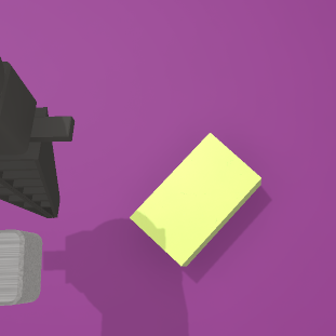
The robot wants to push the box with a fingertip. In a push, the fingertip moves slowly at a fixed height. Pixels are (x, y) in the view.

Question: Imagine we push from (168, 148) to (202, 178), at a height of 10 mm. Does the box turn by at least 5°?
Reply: Yes.
